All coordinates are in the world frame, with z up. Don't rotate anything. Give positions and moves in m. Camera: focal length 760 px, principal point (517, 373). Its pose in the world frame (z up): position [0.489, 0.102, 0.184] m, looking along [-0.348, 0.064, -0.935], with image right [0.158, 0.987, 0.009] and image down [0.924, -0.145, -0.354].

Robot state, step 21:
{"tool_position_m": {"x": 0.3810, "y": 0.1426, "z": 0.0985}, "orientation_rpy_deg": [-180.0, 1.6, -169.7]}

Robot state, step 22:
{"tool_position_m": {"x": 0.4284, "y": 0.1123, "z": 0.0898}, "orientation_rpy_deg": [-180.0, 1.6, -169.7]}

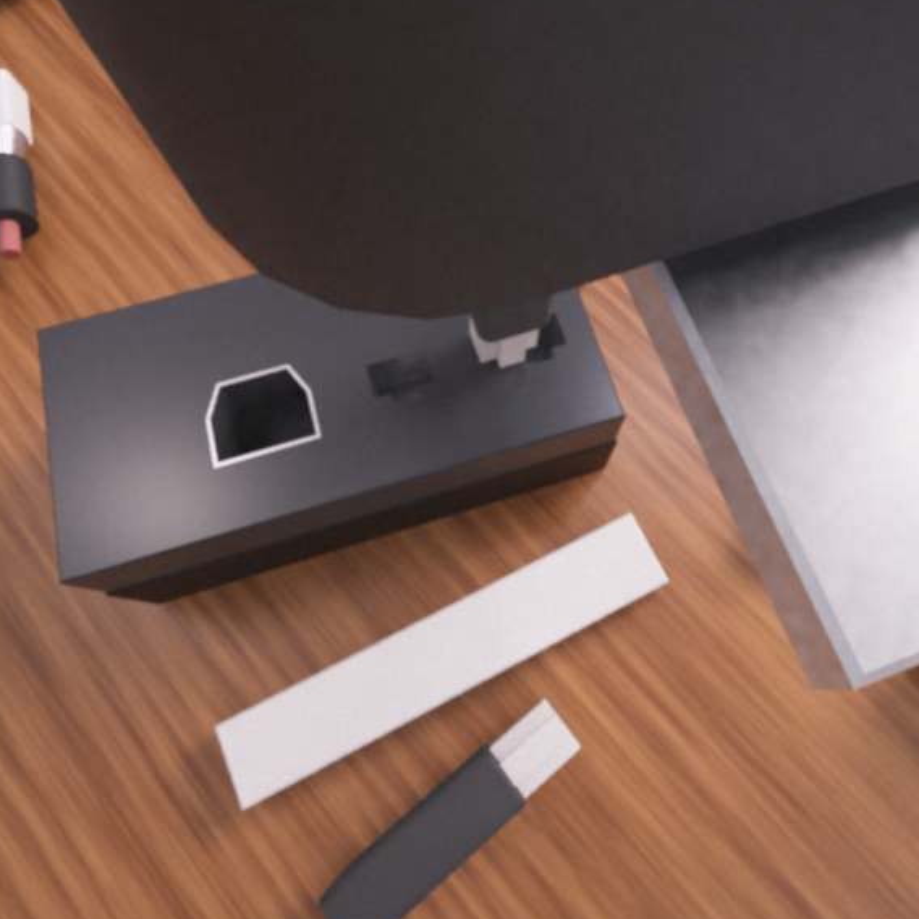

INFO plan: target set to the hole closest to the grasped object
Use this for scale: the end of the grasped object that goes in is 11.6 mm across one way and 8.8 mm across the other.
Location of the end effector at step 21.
{"x": 0.3810, "y": 0.1426, "z": 0.0985}
